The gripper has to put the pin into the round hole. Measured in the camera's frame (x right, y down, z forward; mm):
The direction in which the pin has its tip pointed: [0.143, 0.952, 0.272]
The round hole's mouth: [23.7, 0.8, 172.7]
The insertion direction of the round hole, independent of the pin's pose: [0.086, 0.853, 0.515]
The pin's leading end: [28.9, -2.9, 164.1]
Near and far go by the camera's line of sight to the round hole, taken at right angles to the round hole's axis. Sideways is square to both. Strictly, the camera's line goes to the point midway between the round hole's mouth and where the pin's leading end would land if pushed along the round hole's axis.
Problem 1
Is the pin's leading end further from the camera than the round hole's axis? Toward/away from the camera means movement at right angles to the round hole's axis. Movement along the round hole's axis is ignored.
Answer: no

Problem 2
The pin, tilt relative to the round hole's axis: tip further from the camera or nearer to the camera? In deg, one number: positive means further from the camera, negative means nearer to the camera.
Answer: -14.5

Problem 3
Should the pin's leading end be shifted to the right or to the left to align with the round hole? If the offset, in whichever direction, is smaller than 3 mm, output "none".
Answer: left

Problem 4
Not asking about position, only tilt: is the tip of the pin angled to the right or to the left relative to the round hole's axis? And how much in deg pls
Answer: right, 5.3°
